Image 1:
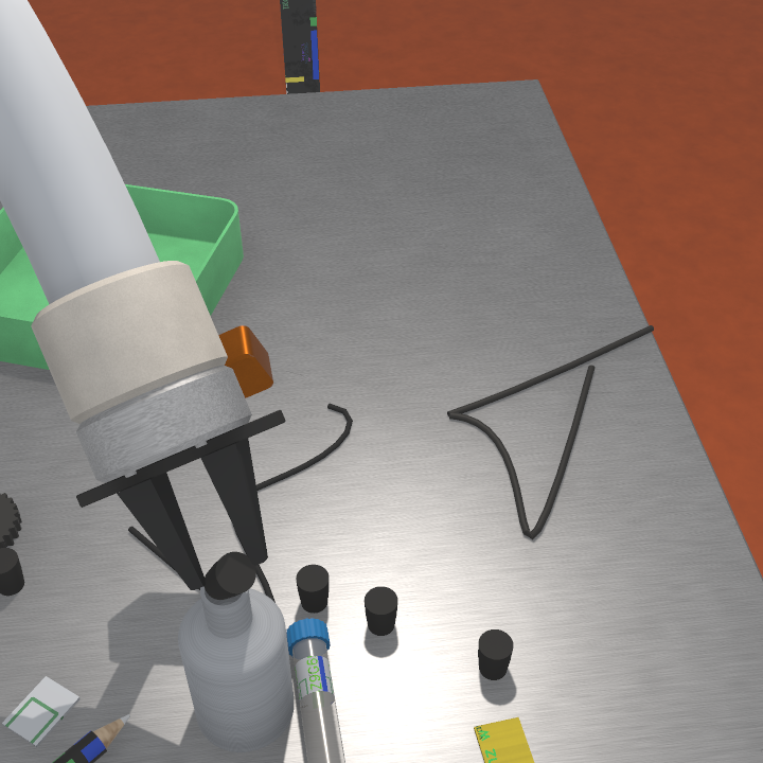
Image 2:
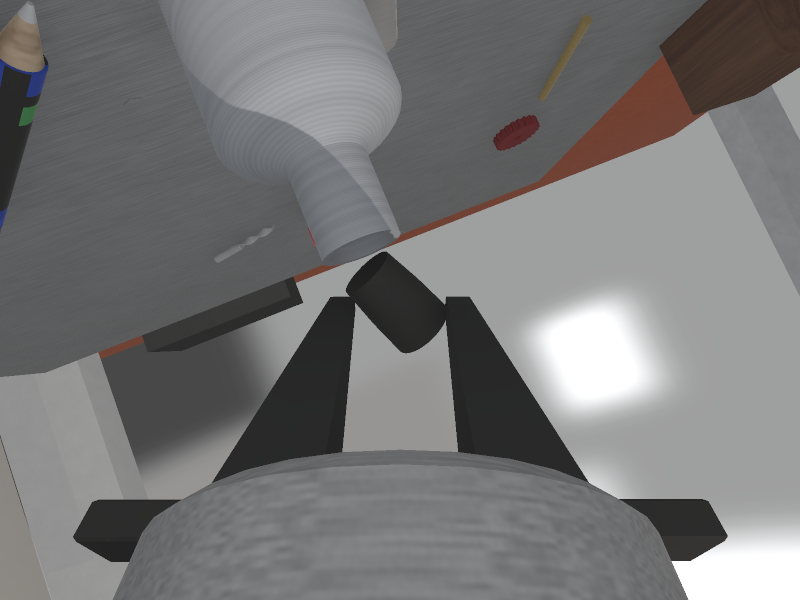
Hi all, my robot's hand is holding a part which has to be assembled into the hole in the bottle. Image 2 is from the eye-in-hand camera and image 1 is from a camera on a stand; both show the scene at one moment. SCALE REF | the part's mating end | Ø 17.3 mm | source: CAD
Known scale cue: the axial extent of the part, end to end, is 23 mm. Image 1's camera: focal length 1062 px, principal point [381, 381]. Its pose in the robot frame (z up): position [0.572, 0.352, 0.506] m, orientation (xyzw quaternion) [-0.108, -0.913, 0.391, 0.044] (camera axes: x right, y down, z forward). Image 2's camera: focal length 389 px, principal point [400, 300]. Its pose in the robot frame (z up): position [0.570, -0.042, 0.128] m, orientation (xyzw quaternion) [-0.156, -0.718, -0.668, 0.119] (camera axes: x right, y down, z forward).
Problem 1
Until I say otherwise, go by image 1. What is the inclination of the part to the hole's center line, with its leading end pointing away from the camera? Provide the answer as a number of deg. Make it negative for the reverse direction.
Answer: 28
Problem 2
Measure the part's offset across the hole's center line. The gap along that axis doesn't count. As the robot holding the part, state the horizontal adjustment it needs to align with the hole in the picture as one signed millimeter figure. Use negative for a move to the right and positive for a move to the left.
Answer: -1.4 mm
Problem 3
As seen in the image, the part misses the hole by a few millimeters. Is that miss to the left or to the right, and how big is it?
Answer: To the left, 1.4 mm
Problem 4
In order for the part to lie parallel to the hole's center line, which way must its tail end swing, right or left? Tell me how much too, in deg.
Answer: 19° left
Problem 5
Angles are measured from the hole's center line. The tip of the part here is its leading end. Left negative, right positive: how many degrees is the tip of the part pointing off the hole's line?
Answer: -19°
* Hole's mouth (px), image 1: [224, 589]
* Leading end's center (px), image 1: [219, 583]
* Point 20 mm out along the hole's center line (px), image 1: [219, 562]
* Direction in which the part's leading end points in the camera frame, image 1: [-0.43, 0.36, 0.83]
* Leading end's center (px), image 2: [366, 271]
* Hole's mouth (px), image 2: [362, 248]
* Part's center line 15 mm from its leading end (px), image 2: [403, 309]
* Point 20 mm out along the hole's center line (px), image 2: [391, 319]
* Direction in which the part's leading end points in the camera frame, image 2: [-0.66, -0.66, -0.36]
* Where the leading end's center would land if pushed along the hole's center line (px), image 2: [357, 251]
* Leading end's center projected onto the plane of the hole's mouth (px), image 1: [221, 591]
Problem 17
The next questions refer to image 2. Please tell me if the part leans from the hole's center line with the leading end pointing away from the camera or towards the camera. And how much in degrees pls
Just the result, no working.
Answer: 26° towards
